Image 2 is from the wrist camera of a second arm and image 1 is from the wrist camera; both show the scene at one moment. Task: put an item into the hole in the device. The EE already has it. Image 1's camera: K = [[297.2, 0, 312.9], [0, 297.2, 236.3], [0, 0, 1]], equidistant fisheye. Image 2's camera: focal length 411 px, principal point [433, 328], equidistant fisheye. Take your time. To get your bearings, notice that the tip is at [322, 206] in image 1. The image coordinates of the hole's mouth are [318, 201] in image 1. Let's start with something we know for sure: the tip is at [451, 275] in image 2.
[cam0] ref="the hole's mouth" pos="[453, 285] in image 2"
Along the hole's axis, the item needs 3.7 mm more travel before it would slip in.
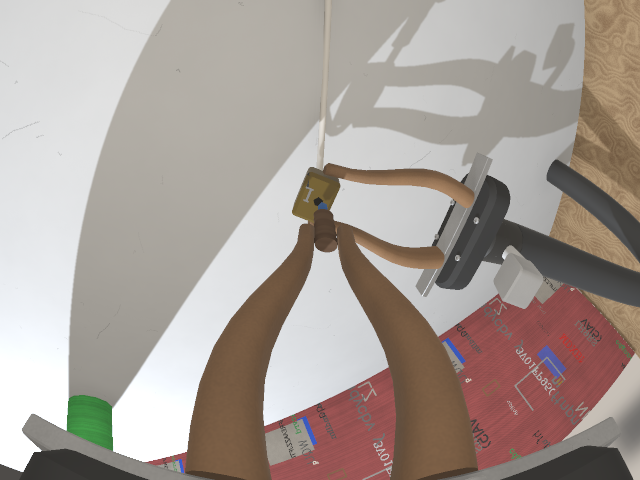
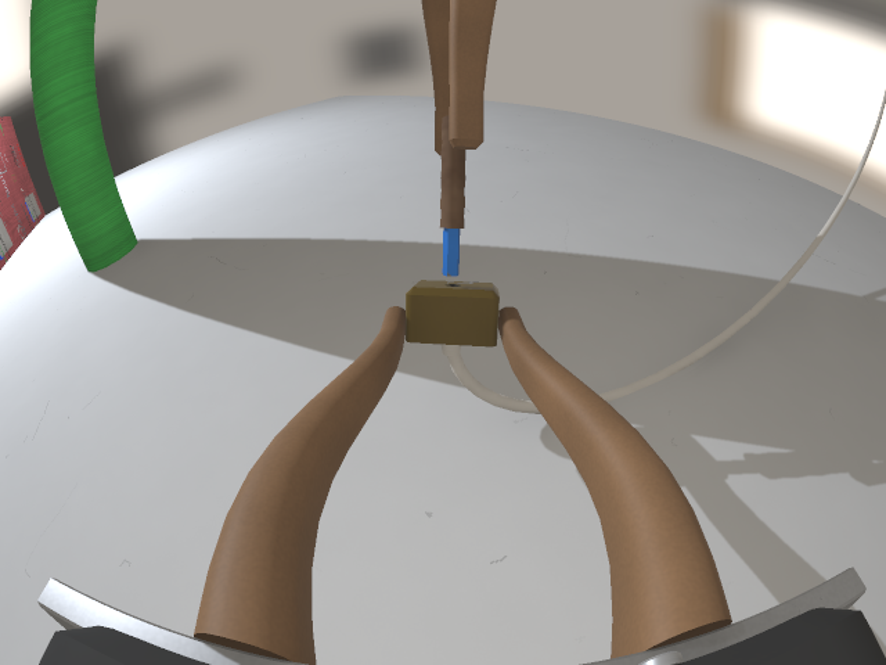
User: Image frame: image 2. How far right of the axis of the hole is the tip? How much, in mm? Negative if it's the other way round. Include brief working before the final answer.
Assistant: Tip at [451, 275], hole at [453, 285]
Gap along the axis ≈ 3.7 mm
Pushed straight in, it lands at [450, 286]
Its miss has a component of 2.3 px left
Scale that way ≈ 2.98 px/mm
Offset = 2.3 / 2.98 = 0.8 mm
So: -0.8
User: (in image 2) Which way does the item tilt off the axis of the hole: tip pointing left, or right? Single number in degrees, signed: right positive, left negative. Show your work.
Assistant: Tip at [451, 275]
30 mm back along its center line: [453, 184]
If it were straight, that would be at [453, 184]
The difference has a component of 0.3 px left
At about 3.1 px/mm, that's 0.3 / 3.1 = 0.1 mm
Its rear end leans asin(0.1 / 30) = 0° that way
So: 0
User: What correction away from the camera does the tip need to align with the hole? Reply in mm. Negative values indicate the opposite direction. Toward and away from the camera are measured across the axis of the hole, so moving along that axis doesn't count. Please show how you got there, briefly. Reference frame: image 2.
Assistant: Image 2: tip at [451, 275], hole at [453, 285]
Image 1: tip at [322, 206], hole at [318, 201]
Let g be the gap along the axis, d the offset away from image 2's camera, and s the offset to the right in image 2
s ≈ -0.8 mm
In image 2 it looks 3.2 mm out along the axis: 0.99 g + 0.14 d = 3.2
In image 1 it looks 2.7 mm across the axis (right is positive): -0.95 d + 0.3 s = 2.7
Solving: g = 3.7 mm, d = -3.1 mm
So: 3.1
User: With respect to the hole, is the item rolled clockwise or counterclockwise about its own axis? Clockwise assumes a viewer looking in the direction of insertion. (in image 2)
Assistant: counterclockwise
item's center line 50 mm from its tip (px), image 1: [326, 243]
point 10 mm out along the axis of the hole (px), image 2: [453, 255]
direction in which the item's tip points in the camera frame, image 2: [-0.01, 0.96, 0.27]
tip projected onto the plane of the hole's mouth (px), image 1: [322, 204]
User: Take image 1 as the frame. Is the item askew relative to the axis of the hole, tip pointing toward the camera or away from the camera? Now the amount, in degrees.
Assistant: toward, 1°
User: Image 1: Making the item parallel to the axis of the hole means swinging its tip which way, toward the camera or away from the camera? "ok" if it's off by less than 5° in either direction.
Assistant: ok
